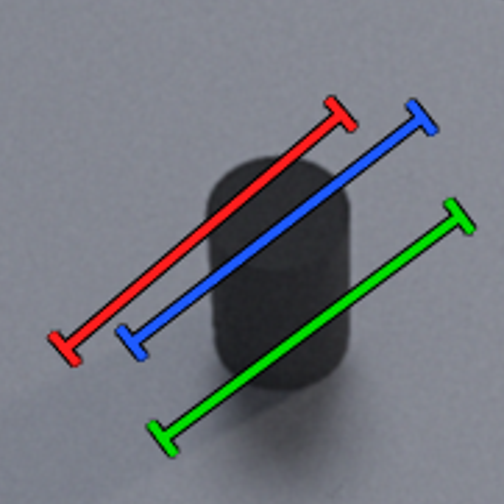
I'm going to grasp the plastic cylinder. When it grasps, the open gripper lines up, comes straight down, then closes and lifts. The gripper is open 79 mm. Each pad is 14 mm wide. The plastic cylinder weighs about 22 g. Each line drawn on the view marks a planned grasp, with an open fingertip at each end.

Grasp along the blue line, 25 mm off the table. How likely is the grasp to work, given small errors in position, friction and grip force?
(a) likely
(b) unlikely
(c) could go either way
a
